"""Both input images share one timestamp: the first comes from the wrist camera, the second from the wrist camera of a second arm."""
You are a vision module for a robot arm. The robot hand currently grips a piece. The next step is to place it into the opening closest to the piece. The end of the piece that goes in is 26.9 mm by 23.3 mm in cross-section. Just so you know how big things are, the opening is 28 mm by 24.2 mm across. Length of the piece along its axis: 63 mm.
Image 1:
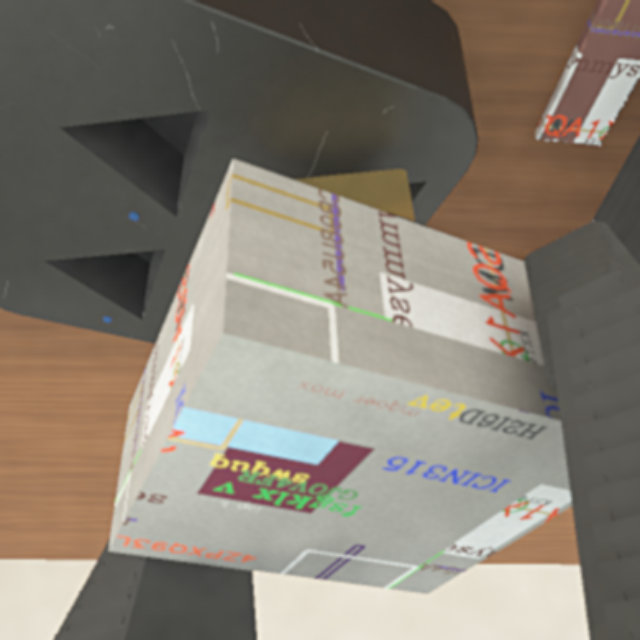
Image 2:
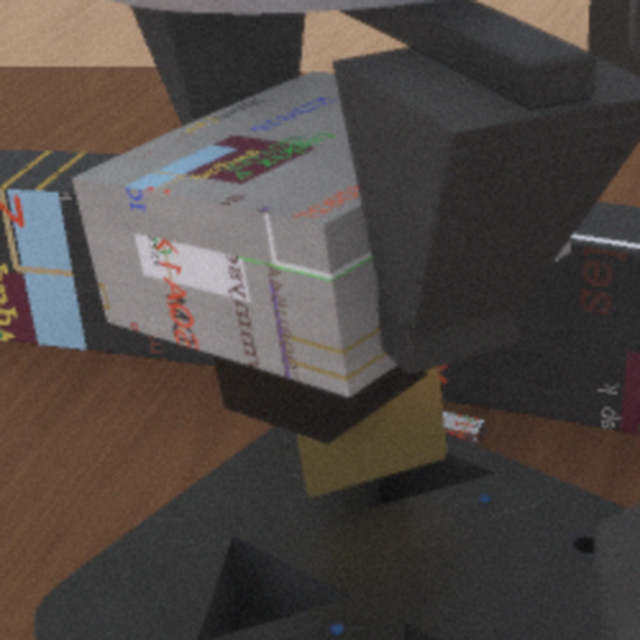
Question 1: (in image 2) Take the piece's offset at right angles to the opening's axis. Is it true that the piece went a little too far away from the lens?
No
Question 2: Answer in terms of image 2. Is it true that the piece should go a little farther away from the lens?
Yes
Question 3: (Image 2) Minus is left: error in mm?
-9 mm
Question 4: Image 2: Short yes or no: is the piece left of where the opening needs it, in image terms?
Yes
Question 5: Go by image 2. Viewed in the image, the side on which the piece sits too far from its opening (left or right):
Left
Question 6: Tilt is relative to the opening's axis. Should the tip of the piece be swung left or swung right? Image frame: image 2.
It should be swung left.
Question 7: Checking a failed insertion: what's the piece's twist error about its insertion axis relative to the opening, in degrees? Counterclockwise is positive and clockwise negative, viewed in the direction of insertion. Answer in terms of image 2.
-2°
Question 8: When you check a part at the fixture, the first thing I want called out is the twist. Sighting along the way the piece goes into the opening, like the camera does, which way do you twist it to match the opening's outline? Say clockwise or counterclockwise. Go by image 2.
counterclockwise
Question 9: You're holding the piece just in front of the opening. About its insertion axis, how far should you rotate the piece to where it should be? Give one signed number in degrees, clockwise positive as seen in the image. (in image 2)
-2°
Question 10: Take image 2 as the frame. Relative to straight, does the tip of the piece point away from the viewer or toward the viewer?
toward
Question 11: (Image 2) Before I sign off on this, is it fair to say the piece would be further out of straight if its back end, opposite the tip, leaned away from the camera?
Yes
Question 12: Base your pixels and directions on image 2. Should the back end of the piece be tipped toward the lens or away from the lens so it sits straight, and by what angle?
Toward the lens, 3°
